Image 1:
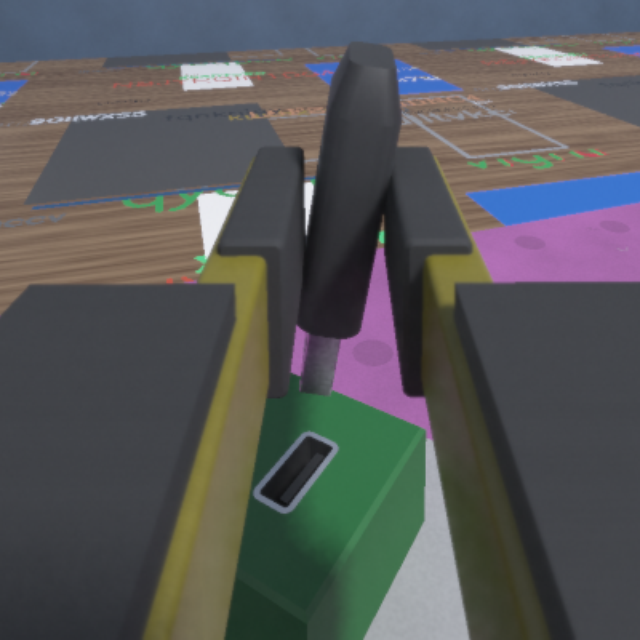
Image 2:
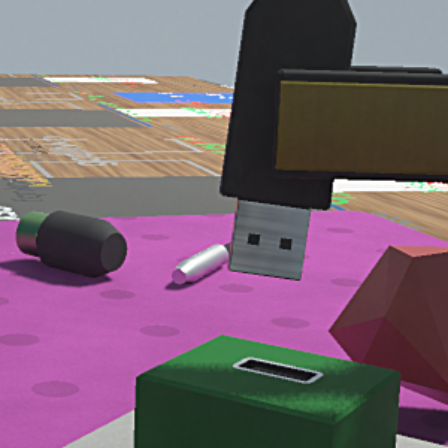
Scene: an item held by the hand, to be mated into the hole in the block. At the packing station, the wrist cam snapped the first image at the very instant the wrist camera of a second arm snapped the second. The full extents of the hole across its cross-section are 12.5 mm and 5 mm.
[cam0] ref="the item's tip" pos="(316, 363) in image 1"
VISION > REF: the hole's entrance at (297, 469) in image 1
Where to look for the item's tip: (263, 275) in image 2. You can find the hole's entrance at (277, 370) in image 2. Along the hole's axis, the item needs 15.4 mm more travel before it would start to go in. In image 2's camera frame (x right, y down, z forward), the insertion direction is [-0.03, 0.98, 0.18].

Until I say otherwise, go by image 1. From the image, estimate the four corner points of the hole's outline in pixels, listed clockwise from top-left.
(307, 434), (334, 447), (286, 509), (257, 493)
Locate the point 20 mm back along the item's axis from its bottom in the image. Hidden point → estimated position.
(337, 248)
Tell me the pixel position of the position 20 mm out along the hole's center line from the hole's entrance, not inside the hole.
(295, 347)
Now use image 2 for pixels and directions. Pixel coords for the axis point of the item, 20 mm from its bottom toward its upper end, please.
(280, 155)
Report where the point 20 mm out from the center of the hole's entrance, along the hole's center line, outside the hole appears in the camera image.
(284, 252)
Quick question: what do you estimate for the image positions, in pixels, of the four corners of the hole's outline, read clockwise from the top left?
(236, 366), (250, 359), (318, 374), (306, 382)
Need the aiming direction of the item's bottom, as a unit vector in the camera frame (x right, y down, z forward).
[-0.14, 0.99, 0.02]
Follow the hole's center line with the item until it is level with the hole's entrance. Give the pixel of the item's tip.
(258, 364)
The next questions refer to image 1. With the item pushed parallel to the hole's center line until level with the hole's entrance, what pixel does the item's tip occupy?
(318, 453)
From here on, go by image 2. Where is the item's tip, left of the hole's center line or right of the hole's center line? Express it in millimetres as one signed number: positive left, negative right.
3.2
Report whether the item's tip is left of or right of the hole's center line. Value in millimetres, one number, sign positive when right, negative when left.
-3.2
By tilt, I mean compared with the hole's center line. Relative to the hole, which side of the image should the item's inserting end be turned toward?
Right
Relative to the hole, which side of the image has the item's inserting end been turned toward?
Left
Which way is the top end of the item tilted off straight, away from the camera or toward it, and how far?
Away from the camera, 10 degrees
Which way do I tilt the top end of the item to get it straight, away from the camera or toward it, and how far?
Toward the camera, 10 degrees
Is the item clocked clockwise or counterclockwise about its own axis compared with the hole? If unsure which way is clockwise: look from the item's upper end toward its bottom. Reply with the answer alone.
counterclockwise
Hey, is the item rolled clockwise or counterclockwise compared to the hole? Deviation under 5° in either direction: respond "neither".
counterclockwise
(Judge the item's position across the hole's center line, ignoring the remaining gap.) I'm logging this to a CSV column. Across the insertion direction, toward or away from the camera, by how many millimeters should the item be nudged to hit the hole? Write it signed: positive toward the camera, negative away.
2.6
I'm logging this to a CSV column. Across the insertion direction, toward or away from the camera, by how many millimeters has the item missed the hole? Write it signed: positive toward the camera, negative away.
-2.6
